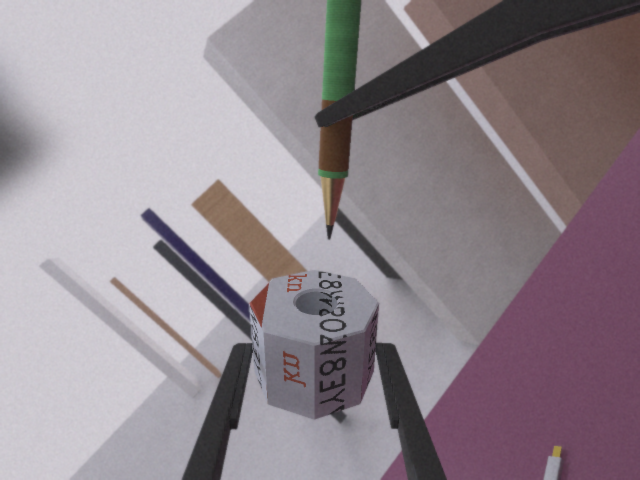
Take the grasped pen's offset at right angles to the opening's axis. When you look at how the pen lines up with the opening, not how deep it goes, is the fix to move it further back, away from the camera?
No

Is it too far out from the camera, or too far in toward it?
Too far out from the camera, 11 mm.

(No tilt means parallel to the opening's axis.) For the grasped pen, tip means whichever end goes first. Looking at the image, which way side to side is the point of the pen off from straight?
Left

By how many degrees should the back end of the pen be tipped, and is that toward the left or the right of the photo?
3°, toward the left.

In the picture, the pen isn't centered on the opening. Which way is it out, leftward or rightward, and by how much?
Rightward, 4 mm

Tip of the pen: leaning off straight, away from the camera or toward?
Toward

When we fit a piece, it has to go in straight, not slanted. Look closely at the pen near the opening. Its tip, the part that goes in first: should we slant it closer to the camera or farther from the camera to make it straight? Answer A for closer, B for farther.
B
